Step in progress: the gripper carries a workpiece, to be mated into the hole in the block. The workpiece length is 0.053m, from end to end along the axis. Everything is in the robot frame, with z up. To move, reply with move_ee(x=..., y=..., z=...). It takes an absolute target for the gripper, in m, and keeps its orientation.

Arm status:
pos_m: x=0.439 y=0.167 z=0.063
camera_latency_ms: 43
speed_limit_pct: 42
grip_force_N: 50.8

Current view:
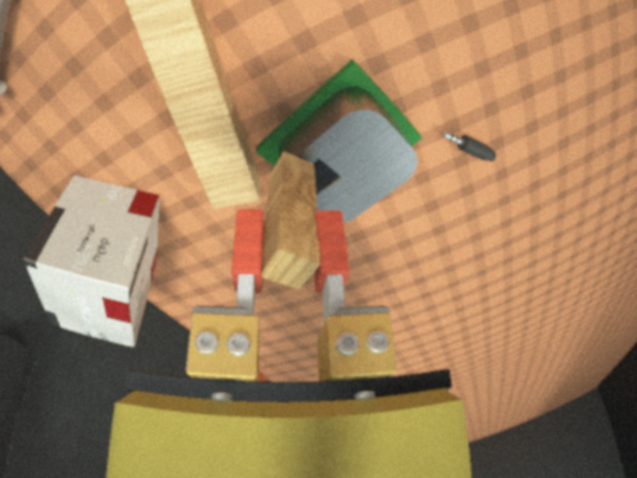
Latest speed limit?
42%
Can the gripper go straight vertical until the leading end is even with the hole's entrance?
move_ee(x=0.439, y=0.167, z=0.061)
